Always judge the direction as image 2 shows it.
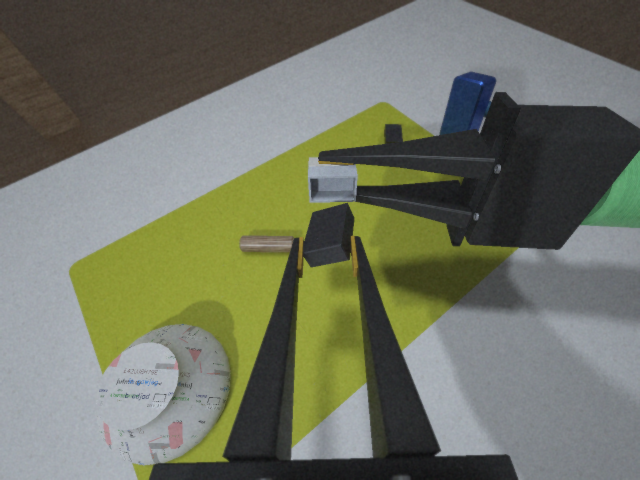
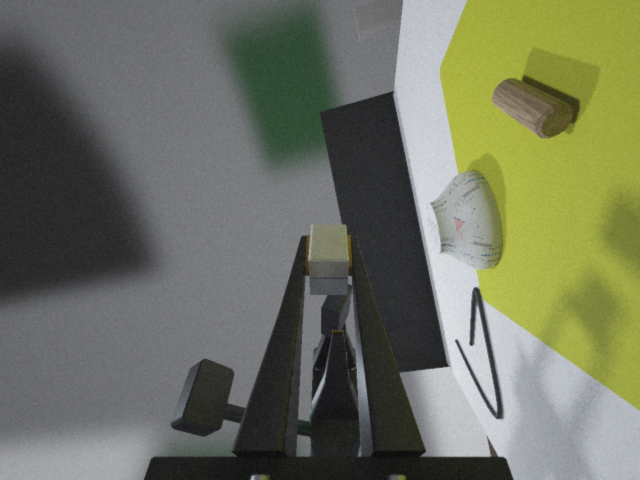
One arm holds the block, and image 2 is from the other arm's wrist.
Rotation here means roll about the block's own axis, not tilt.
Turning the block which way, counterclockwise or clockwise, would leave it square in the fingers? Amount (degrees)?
Counterclockwise, 23 degrees

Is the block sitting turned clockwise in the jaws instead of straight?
Yes

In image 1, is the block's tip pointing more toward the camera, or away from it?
Away
